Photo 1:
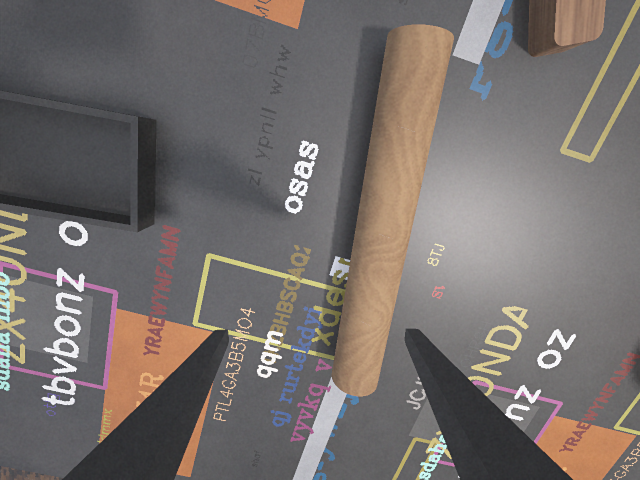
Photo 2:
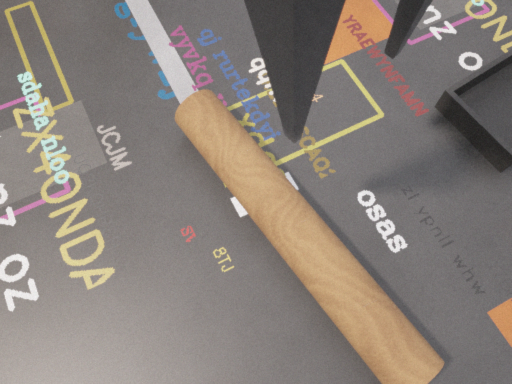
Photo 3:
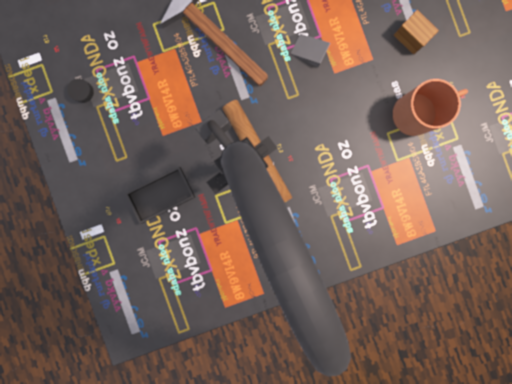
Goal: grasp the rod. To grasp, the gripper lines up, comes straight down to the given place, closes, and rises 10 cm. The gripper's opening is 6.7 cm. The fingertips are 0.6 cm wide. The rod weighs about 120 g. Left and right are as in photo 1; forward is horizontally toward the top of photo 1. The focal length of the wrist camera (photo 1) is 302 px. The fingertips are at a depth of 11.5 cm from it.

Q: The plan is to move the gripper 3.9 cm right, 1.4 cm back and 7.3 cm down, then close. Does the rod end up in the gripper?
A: No
